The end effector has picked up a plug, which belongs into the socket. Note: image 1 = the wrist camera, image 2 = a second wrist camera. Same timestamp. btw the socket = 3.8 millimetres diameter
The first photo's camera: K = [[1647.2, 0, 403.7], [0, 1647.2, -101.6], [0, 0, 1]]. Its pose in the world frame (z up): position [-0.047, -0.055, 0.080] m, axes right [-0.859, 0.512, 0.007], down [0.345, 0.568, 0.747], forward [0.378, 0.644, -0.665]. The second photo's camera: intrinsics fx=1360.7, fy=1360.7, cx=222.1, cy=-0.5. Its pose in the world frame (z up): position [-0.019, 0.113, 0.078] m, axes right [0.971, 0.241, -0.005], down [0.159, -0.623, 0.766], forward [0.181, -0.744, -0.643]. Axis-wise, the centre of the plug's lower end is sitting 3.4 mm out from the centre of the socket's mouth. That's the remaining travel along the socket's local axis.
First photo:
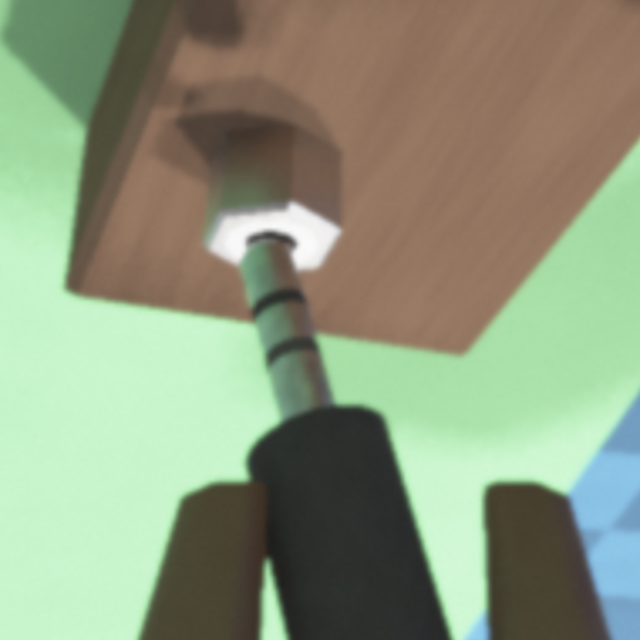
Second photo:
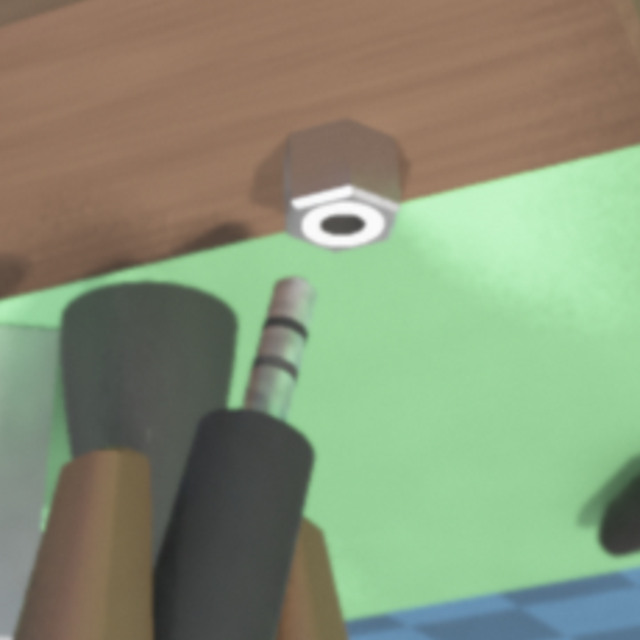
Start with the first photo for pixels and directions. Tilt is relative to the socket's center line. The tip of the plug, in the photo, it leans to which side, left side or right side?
left

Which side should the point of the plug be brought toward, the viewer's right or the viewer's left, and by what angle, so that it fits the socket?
The viewer's right, 15°

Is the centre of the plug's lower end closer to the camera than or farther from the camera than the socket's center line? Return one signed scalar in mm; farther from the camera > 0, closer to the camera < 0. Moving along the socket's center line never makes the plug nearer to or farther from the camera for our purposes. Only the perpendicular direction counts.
-5.0

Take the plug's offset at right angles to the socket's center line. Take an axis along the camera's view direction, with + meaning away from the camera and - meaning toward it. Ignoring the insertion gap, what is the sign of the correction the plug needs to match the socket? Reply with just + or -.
+

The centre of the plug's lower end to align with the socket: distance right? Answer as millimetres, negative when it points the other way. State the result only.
0.5
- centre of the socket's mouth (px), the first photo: (271, 243)
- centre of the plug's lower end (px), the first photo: (264, 250)
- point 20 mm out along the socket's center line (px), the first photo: (255, 538)
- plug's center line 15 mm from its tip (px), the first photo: (321, 460)
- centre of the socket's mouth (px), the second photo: (342, 224)
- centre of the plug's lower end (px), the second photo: (296, 286)
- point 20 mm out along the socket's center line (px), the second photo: (357, 481)
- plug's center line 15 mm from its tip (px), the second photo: (252, 456)
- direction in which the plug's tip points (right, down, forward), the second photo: [0.25, -0.64, 0.72]
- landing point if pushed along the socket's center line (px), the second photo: (295, 247)
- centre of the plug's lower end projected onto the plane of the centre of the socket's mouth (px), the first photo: (266, 204)
